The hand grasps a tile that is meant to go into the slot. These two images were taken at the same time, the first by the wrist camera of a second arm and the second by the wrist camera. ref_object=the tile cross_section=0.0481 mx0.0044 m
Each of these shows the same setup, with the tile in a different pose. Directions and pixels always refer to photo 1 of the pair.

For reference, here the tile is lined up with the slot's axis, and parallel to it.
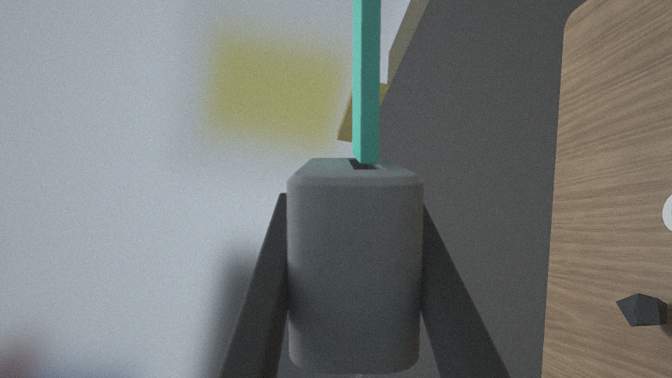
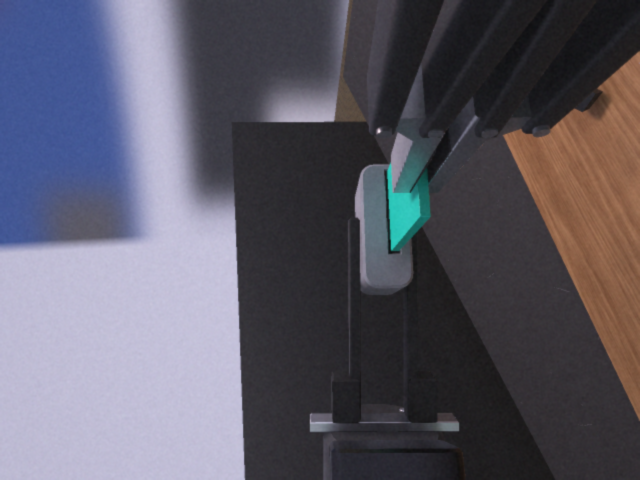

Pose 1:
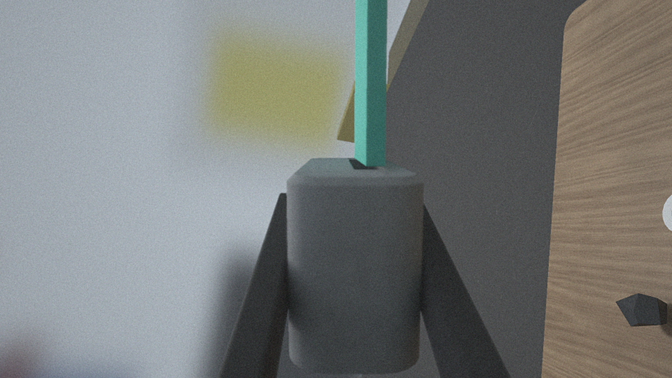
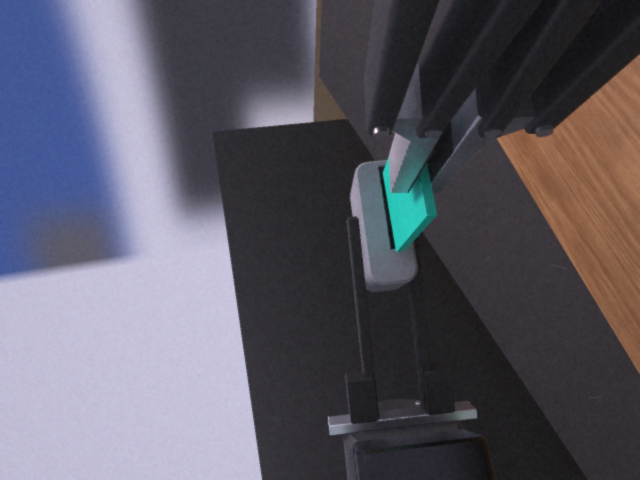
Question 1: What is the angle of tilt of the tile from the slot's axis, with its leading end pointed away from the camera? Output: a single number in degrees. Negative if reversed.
-0.8
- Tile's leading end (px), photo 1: [366, 161]
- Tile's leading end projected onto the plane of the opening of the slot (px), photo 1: [366, 163]
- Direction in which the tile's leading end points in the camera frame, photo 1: [0.00, 0.99, 0.11]

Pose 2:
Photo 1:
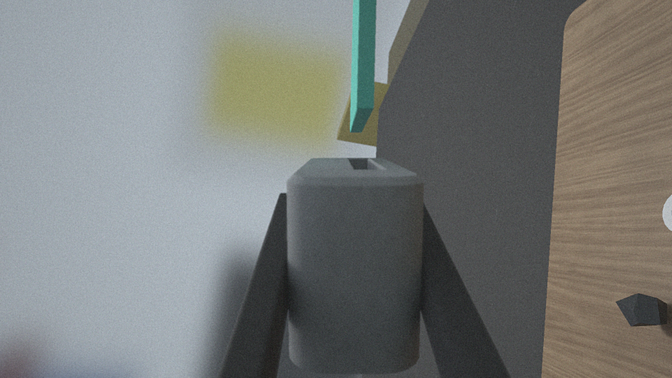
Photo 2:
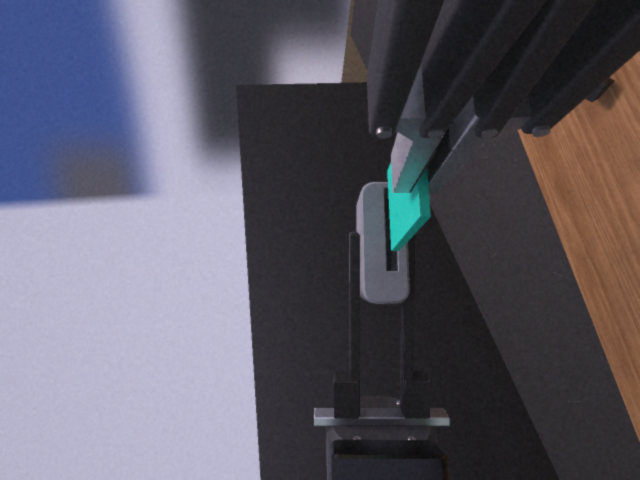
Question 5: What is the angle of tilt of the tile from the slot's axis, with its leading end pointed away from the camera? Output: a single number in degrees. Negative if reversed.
-6.6
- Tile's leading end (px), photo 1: [359, 123]
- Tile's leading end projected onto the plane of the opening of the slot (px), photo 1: [359, 160]
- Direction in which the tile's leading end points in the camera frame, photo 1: [-0.02, 1.00, 0.01]

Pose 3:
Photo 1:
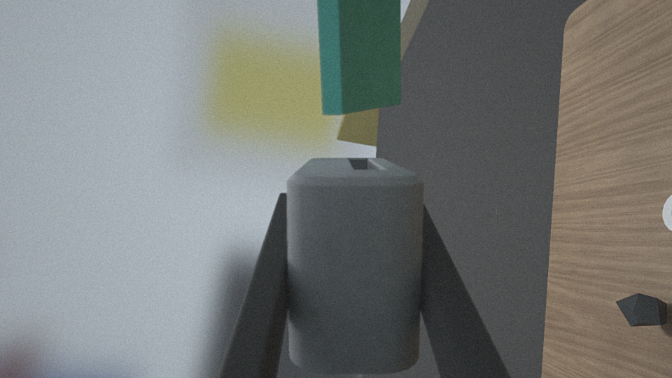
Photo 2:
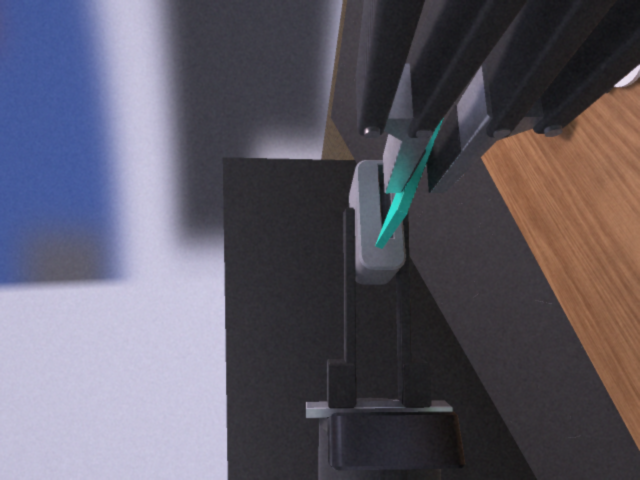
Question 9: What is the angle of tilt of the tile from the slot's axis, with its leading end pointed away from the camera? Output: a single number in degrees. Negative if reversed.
6.5
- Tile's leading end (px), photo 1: [369, 108]
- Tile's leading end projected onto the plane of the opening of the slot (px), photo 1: [369, 165]
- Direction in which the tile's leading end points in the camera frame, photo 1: [0.04, 0.97, 0.23]

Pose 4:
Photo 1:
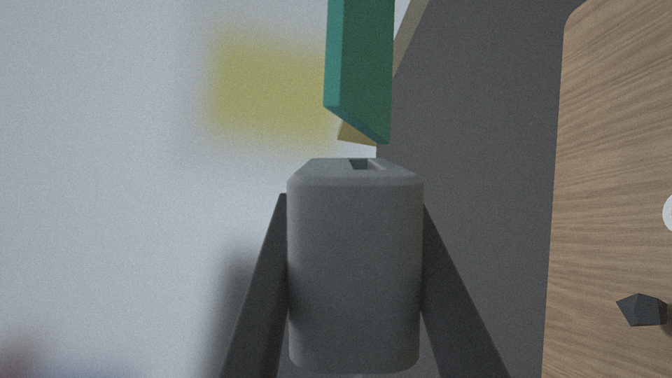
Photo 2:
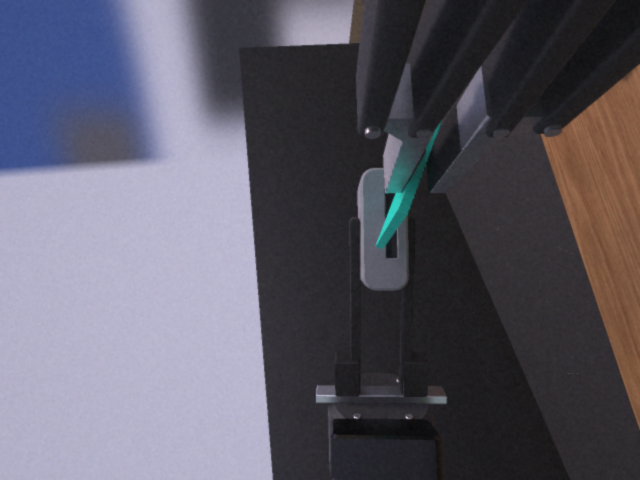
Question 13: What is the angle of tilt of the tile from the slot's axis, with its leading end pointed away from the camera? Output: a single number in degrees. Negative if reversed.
-12.0
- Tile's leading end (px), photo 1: [362, 128]
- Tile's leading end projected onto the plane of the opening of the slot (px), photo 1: [361, 162]
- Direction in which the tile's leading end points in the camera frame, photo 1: [-0.05, 1.00, -0.08]

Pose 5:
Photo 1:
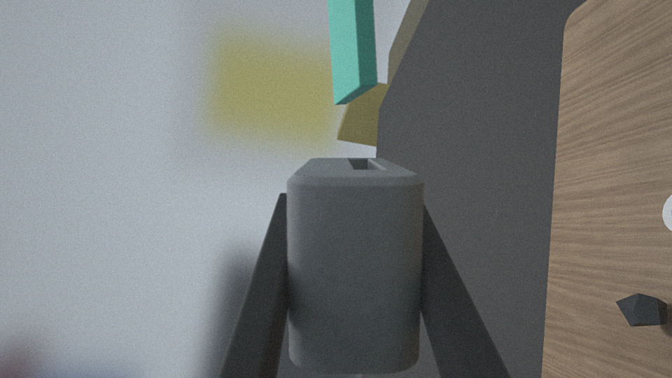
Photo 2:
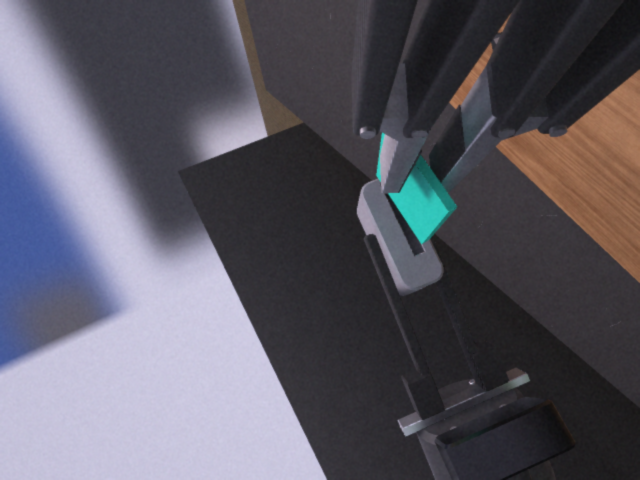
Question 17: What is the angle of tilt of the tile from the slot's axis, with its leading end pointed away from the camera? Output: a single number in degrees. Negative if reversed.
-0.1
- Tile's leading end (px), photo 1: [351, 97]
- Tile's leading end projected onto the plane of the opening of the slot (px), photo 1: [351, 162]
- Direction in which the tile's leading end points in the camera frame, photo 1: [0.07, 0.99, 0.12]
